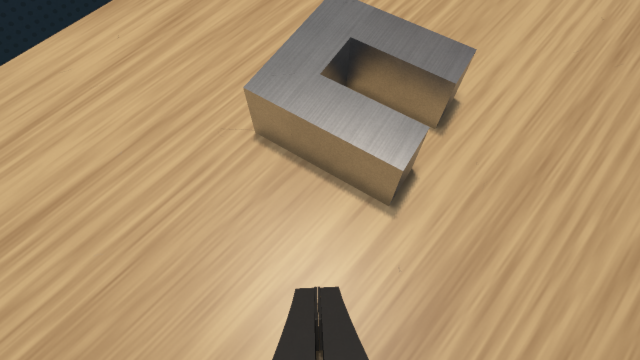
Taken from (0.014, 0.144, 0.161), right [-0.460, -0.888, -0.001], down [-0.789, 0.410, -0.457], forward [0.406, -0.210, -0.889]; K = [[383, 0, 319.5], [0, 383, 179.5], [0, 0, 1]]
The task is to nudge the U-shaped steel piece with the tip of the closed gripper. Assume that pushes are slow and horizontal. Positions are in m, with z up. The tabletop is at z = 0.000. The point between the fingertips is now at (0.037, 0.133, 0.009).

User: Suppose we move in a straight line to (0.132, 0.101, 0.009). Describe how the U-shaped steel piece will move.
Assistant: It slides, and turns clockwise by about 25° (seen from above).

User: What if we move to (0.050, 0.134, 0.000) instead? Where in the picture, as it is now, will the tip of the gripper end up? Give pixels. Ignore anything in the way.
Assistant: (301, 278)

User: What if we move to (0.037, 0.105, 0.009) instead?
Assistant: (379, 267)

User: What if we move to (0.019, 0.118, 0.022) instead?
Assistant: (380, 321)
